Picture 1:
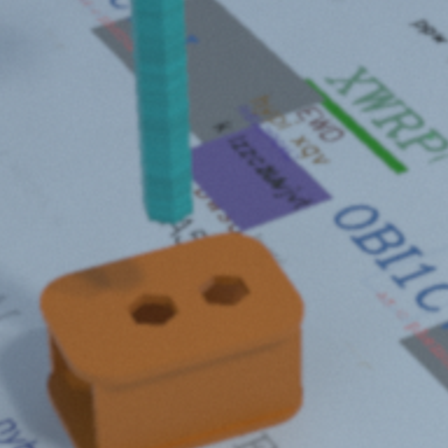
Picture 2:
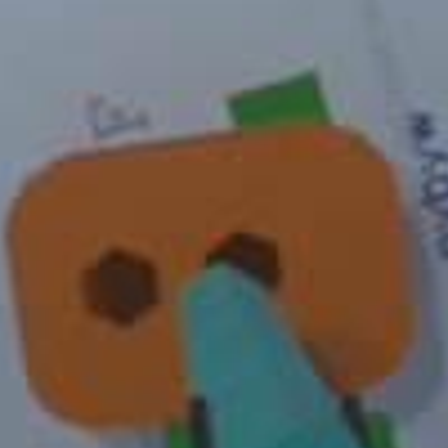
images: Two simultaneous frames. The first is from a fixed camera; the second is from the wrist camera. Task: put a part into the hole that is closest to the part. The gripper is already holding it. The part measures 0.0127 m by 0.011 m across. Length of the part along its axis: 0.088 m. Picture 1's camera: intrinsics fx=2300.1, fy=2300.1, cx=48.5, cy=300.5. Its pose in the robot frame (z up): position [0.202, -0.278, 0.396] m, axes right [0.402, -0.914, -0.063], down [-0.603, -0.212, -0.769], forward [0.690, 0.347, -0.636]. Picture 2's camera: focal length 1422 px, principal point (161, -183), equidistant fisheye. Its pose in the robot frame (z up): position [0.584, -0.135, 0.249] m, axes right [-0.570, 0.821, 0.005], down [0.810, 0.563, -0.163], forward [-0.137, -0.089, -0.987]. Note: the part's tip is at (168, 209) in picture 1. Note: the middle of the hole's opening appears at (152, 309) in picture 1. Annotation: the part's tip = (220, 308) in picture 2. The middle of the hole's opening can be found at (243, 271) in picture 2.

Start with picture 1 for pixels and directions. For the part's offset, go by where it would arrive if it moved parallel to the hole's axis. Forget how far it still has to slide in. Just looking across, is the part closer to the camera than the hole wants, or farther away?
farther away
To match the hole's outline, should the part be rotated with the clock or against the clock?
against
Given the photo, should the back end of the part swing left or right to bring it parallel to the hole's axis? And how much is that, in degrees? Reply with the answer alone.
1 degree right
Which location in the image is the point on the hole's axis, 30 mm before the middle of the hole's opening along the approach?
(148, 213)
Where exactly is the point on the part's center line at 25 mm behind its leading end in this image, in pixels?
(163, 124)
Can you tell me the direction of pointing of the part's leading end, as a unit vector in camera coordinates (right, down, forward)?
[0.08, 0.76, 0.64]
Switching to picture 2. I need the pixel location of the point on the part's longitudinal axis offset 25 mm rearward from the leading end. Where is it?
(234, 344)
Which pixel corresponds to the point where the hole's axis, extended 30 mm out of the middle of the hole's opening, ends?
(257, 305)
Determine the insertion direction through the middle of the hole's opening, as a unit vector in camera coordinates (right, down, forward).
[0.00, 0.16, 0.99]
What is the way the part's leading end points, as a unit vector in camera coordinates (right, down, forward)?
[-0.02, 0.17, 0.98]
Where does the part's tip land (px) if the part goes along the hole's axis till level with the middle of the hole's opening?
(211, 273)
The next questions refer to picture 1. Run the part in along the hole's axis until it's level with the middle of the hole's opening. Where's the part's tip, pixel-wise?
(171, 305)
